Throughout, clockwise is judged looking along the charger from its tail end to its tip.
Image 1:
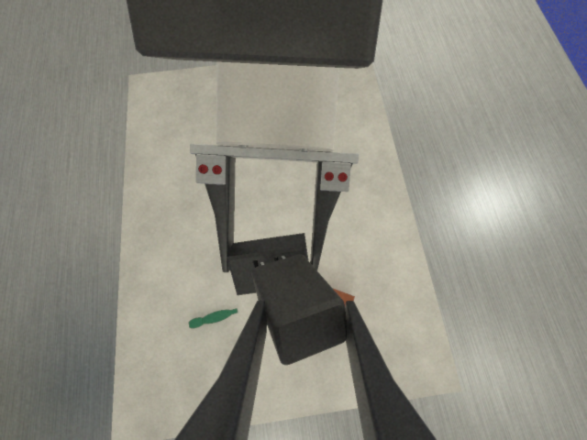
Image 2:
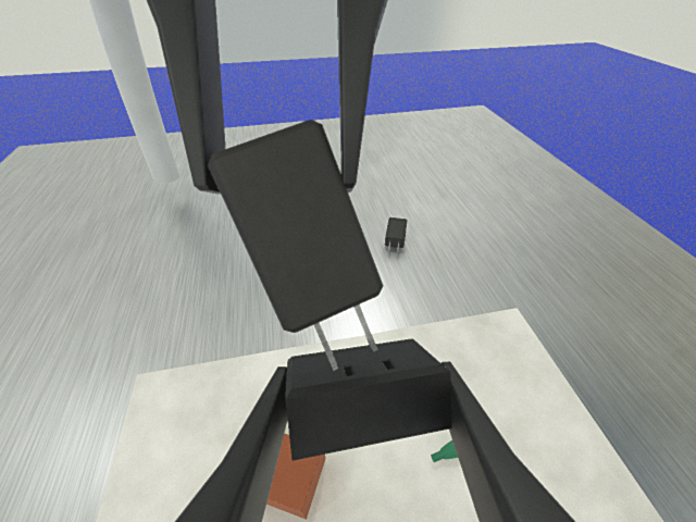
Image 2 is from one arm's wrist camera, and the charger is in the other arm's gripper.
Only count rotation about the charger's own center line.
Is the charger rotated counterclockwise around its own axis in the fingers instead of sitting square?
Yes
